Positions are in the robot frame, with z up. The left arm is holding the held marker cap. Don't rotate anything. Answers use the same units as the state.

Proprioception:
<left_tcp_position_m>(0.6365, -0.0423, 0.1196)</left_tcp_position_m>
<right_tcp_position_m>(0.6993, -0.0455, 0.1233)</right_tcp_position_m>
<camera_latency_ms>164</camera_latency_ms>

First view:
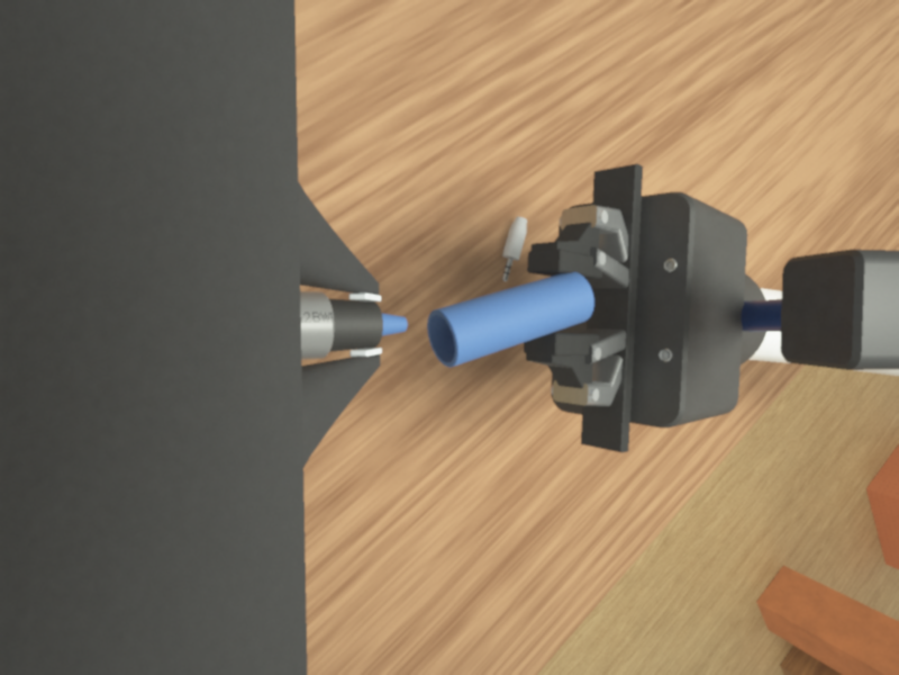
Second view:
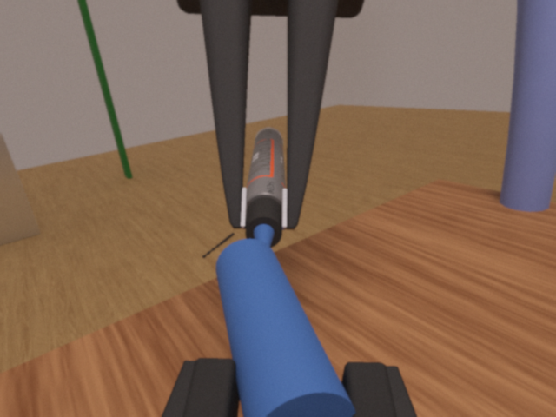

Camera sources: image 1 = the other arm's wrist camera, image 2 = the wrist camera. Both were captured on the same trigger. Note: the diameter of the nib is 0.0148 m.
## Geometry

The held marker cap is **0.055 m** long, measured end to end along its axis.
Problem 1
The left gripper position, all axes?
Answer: (0.6365, -0.0423, 0.1196)
